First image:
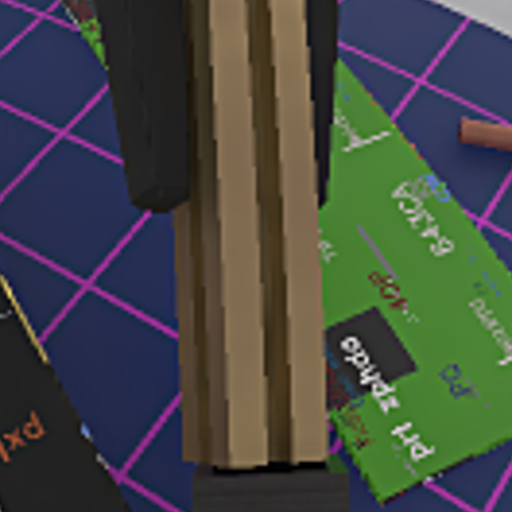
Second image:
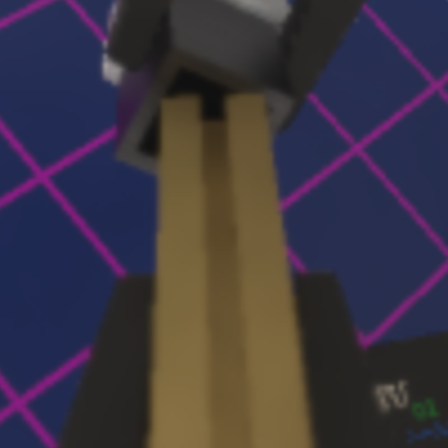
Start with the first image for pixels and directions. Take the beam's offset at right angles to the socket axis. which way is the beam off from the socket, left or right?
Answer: left

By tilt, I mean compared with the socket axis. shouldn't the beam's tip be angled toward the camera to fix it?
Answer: no
